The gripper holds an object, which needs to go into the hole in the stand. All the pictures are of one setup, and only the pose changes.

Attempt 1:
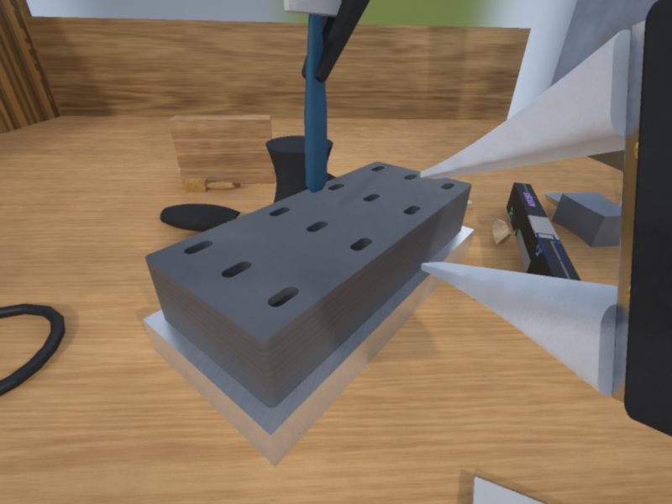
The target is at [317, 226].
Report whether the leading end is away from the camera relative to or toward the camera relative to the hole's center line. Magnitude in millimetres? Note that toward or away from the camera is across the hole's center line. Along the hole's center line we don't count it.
0.0 mm

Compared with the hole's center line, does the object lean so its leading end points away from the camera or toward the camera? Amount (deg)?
0 degrees

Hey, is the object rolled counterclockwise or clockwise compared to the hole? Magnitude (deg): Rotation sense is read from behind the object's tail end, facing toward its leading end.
0 degrees

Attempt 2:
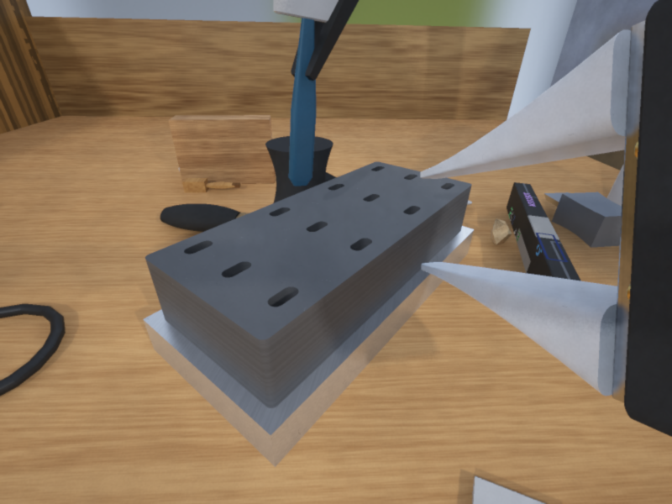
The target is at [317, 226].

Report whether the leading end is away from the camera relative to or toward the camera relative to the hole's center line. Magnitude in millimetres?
away, 8.9 mm

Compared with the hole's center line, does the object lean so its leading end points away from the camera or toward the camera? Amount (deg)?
toward, 4 degrees

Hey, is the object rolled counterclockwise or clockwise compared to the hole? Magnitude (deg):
clockwise, 21 degrees

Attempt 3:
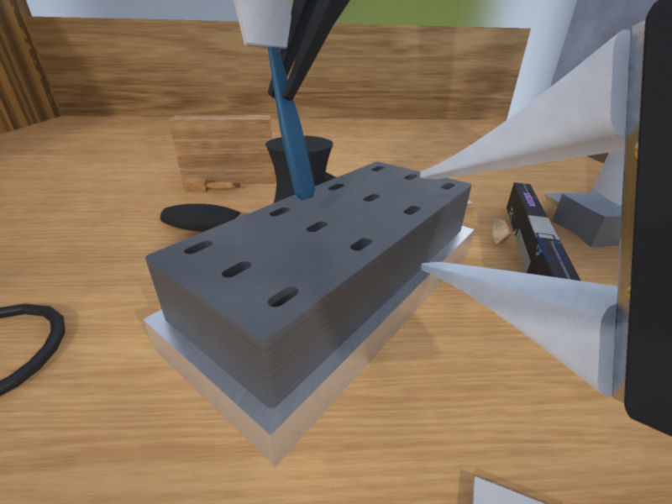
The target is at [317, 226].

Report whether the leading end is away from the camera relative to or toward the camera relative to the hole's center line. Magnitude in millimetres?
away, 5.6 mm

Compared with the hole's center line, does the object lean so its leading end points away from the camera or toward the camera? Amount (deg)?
toward, 18 degrees

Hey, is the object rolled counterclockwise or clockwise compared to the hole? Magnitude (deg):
clockwise, 2 degrees

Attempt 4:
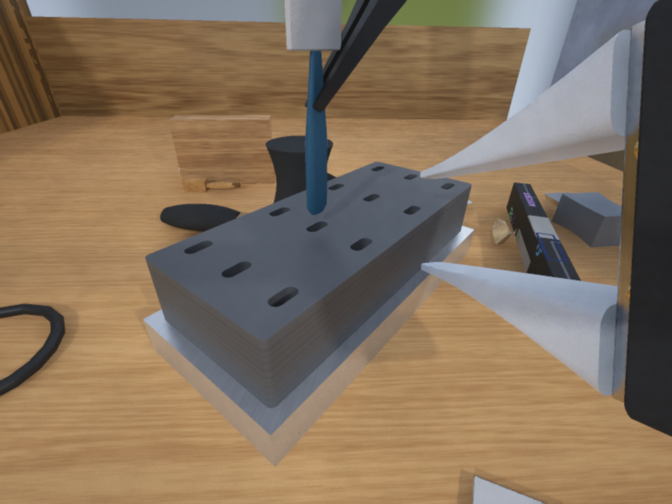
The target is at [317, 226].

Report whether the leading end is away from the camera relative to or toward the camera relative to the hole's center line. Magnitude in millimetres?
toward, 0.1 mm

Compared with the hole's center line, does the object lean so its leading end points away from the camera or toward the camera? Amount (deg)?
0 degrees

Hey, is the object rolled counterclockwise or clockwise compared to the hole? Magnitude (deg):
0 degrees

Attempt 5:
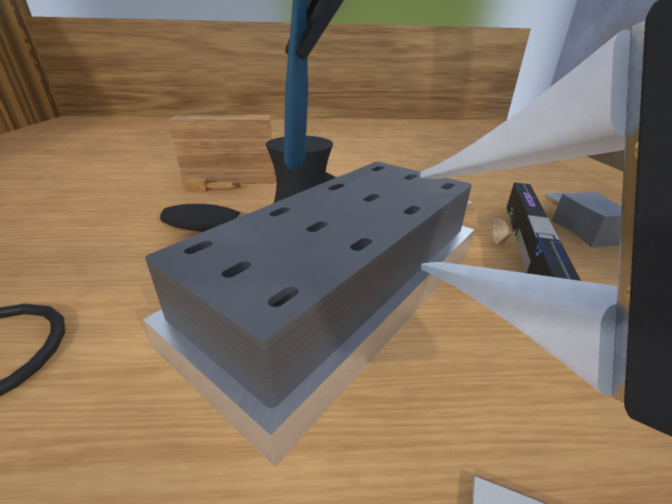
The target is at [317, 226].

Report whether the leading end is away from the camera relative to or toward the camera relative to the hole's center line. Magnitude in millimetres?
away, 10.6 mm

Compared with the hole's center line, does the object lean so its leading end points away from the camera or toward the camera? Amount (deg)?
away, 5 degrees

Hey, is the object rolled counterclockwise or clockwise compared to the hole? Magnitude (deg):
counterclockwise, 1 degree

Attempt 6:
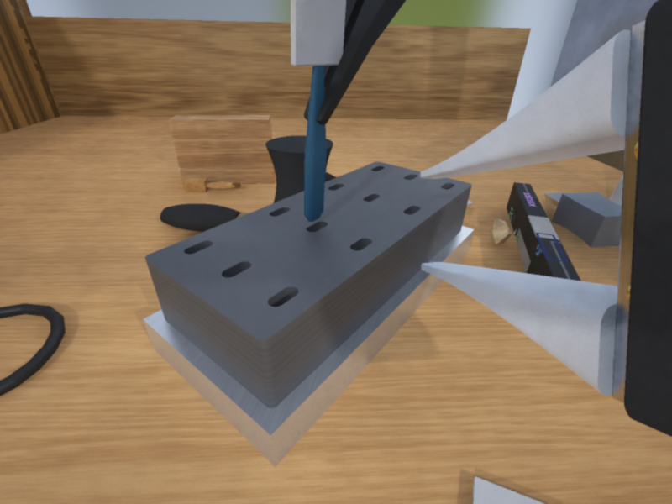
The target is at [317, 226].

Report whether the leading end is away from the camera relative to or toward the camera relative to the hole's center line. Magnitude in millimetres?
away, 2.9 mm

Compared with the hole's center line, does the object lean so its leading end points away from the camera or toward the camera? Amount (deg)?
away, 1 degree

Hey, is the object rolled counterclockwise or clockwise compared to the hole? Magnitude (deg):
counterclockwise, 1 degree

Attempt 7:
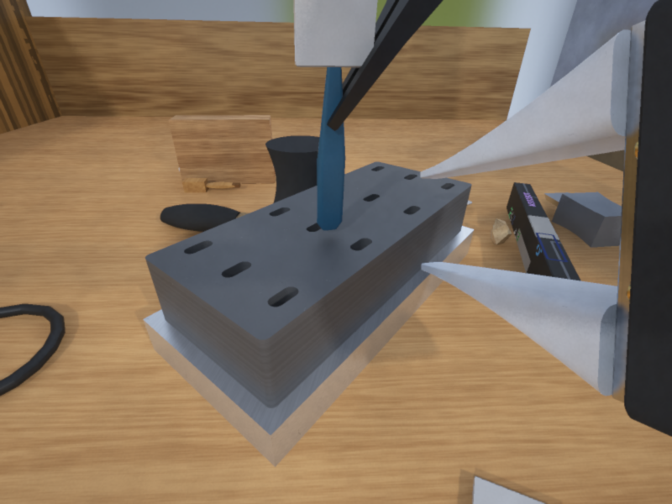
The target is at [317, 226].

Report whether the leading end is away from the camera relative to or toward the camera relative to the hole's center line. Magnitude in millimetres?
toward, 8.5 mm

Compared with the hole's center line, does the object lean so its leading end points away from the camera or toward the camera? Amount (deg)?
away, 3 degrees

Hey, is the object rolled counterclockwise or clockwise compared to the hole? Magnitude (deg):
clockwise, 36 degrees

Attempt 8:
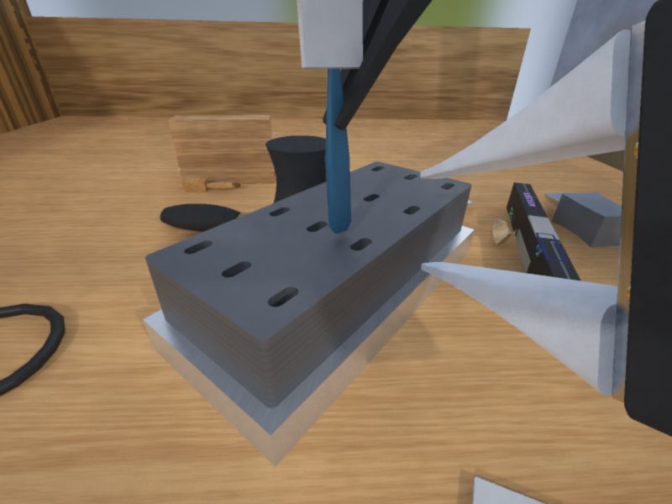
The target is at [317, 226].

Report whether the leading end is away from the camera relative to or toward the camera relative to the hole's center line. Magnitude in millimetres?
toward, 9.5 mm

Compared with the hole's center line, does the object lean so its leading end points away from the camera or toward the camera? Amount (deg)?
toward, 7 degrees

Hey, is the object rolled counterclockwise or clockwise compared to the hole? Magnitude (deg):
clockwise, 13 degrees
